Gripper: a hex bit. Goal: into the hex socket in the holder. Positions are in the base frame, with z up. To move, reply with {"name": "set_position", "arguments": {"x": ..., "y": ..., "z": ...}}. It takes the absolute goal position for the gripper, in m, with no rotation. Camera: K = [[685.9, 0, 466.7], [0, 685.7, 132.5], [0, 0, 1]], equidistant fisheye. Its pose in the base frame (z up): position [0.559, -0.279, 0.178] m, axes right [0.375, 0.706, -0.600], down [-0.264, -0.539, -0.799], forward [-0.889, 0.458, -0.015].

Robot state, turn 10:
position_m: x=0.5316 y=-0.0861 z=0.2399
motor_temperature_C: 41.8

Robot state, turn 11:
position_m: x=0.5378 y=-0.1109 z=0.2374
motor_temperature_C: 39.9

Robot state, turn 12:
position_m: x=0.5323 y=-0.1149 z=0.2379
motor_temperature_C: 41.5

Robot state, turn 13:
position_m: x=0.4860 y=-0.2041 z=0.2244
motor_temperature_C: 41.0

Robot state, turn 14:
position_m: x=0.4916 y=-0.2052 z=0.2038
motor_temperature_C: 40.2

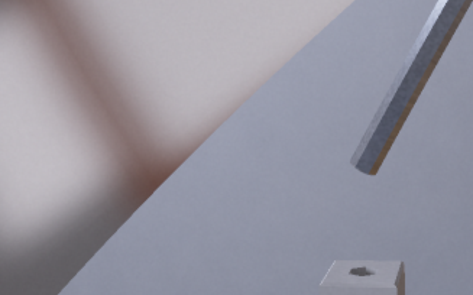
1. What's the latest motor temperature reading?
40.2 C
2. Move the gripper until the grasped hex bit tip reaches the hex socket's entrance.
{"name": "set_position", "arguments": {"x": 0.4881, "y": -0.2132, "z": 0.1920}}
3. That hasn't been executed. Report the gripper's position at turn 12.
x=0.5323 y=-0.1149 z=0.2379
